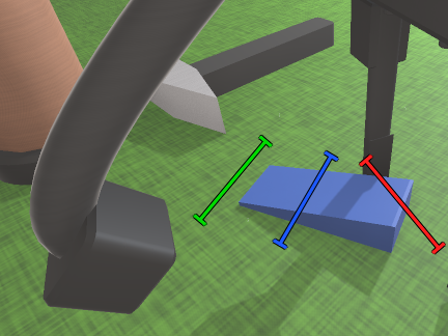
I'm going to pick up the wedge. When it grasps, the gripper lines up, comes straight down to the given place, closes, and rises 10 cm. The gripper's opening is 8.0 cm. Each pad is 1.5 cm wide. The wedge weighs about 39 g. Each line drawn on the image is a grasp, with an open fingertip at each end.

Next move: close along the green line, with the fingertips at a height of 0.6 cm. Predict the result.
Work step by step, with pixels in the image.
Open fingertips: (199, 219) and (265, 141)
Way in: clear.
Between the pads: nothing. They close 2.1 cm to the side of it.
Answer: The fingers miss it, and close on air.
